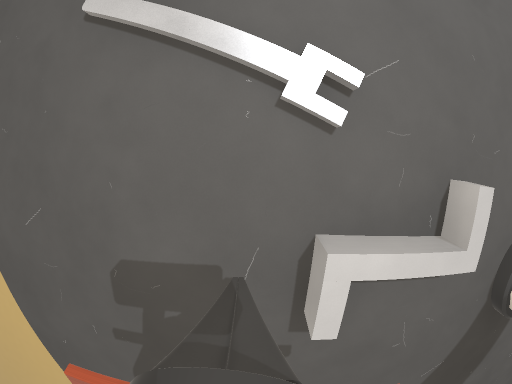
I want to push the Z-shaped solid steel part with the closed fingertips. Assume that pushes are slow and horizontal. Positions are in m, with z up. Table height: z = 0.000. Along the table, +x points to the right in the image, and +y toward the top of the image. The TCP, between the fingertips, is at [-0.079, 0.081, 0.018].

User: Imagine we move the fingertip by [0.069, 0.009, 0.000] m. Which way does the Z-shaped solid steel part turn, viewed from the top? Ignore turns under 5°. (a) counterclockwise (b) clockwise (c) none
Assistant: c

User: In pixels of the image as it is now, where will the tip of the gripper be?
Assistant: [359, 268]

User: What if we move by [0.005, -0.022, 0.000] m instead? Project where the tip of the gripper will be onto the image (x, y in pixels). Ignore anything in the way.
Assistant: [248, 316]
